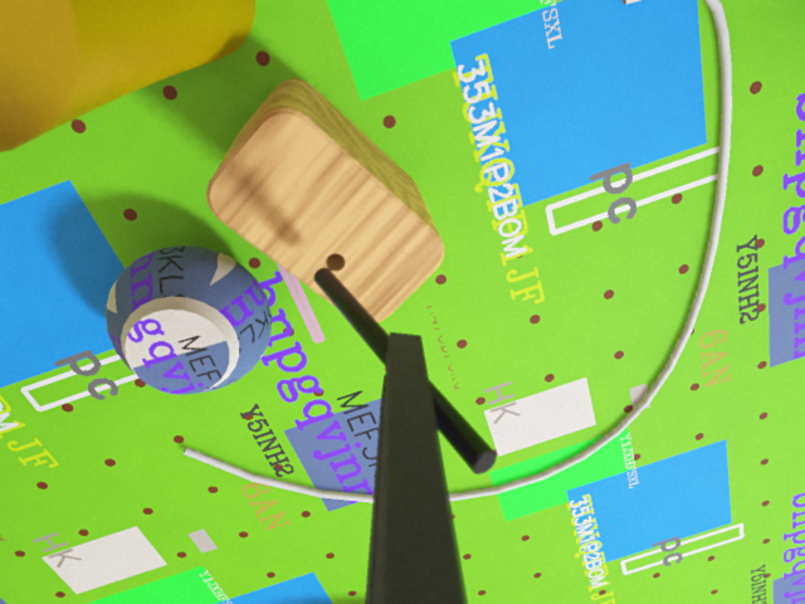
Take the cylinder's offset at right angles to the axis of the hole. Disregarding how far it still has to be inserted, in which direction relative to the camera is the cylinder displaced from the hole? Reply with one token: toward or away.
toward
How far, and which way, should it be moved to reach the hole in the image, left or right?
3.3 mm right
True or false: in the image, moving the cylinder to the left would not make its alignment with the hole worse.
False
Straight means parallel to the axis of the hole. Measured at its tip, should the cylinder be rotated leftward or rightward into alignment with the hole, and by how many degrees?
Rightward, 22.2°
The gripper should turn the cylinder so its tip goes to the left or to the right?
So the tip goes to the right.
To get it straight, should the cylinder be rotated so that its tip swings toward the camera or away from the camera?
Away from the camera
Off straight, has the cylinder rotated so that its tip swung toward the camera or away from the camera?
Toward the camera
